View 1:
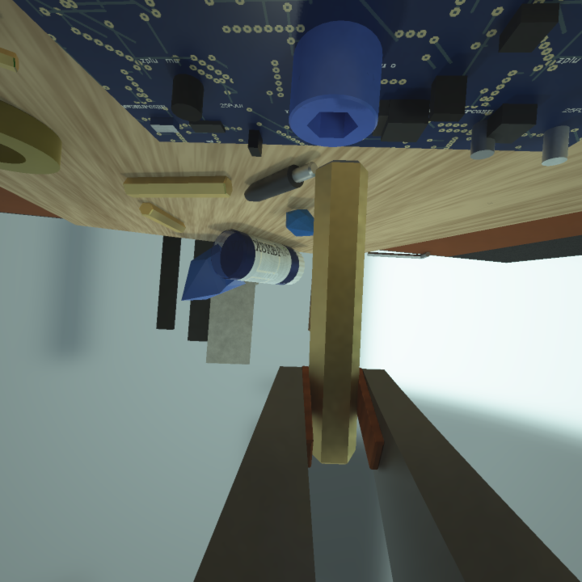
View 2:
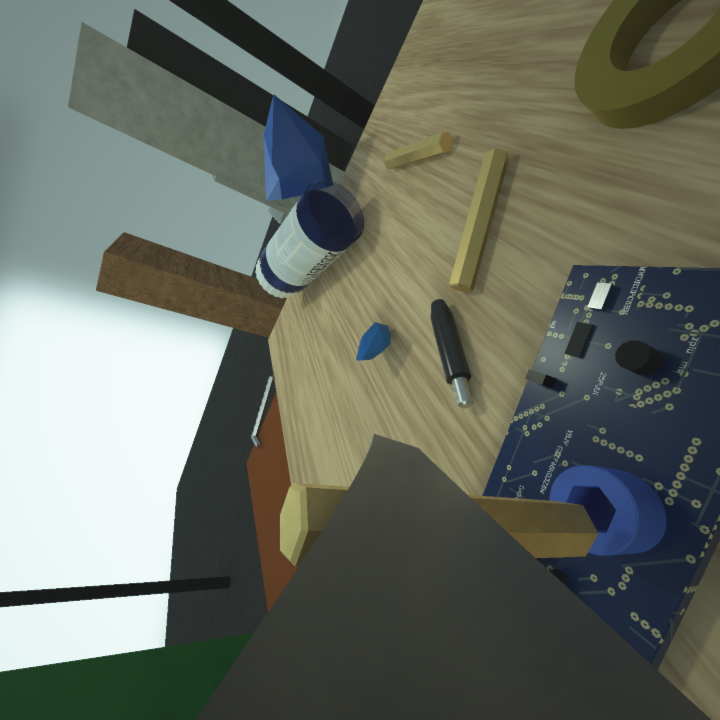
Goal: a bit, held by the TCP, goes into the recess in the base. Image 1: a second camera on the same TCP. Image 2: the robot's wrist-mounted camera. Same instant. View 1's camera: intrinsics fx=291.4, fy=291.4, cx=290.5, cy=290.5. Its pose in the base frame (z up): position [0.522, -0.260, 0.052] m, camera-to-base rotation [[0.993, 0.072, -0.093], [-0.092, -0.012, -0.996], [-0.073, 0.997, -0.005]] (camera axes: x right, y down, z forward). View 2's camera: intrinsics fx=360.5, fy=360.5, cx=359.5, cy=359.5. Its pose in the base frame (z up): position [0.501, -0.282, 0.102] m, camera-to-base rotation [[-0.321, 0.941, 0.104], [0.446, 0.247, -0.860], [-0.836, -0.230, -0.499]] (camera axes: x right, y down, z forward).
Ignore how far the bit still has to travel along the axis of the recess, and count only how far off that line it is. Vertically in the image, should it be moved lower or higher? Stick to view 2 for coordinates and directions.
Higher
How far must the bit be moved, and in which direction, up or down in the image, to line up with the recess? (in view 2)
4 mm up
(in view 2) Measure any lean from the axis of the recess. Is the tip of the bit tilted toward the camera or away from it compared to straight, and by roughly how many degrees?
Toward the camera, 5°
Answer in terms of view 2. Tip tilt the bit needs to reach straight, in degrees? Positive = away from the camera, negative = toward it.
+5°
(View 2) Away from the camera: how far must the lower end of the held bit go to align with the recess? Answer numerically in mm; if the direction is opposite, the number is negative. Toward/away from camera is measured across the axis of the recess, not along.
+1
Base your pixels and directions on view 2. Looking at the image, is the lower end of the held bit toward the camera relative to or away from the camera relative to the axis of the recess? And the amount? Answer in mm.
Toward, 1 mm
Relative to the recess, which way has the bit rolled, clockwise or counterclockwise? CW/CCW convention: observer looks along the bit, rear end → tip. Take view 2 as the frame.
Clockwise
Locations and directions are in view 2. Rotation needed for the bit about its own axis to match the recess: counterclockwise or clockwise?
Counterclockwise
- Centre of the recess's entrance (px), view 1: (332, 126)
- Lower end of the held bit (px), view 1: (342, 167)
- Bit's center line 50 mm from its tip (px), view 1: (331, 427)
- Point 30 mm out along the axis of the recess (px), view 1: (321, 278)
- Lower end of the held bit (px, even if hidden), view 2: (572, 527)
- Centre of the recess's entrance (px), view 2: (588, 508)
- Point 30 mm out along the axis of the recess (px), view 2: (494, 503)
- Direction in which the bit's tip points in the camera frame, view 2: [0.88, 0.21, 0.43]
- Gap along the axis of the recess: 9 mm
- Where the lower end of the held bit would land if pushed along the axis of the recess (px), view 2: (598, 527)
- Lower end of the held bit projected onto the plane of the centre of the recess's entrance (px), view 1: (345, 117)
